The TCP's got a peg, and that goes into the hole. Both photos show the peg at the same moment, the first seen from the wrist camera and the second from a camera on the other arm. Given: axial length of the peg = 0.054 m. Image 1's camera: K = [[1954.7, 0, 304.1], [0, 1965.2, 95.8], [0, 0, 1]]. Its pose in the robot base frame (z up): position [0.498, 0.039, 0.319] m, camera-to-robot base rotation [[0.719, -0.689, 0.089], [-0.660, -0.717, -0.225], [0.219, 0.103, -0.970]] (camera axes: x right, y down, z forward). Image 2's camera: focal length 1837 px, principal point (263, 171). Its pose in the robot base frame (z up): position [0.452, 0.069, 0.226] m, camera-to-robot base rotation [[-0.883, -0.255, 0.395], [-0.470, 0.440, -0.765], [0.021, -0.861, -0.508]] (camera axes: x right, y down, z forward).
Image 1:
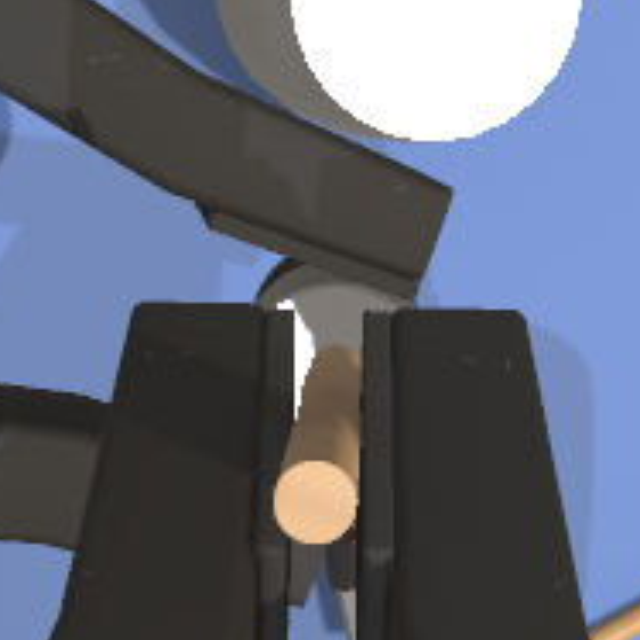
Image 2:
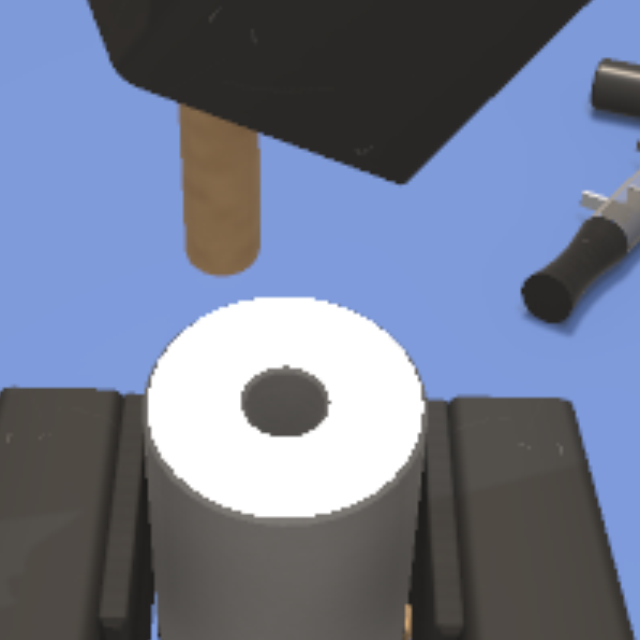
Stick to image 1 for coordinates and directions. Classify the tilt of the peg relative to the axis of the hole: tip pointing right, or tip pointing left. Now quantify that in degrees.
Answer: 1 deg right
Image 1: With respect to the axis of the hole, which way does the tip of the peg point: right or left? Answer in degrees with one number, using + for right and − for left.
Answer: 1
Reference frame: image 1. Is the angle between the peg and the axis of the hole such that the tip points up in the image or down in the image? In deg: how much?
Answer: 1 deg down
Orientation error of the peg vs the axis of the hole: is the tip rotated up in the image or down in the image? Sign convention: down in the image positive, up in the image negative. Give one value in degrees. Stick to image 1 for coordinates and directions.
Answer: 1
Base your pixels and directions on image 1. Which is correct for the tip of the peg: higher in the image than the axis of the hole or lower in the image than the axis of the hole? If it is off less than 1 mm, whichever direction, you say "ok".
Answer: Higher
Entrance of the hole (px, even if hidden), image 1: (335, 392)
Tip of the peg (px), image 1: (336, 372)
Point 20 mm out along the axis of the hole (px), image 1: (335, 430)
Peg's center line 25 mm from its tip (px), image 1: (328, 420)
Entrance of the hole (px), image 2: (285, 401)
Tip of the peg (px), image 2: (222, 247)
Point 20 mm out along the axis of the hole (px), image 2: (288, 201)
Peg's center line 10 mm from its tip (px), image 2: (219, 134)
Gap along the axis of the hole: 17 mm
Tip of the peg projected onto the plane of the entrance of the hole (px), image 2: (225, 416)
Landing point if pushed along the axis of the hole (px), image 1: (336, 345)
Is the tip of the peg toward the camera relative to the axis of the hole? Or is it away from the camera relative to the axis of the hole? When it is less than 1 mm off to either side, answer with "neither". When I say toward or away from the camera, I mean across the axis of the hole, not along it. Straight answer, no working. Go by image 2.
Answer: Toward
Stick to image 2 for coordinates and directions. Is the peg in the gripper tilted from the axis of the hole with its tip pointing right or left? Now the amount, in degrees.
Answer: 0 deg
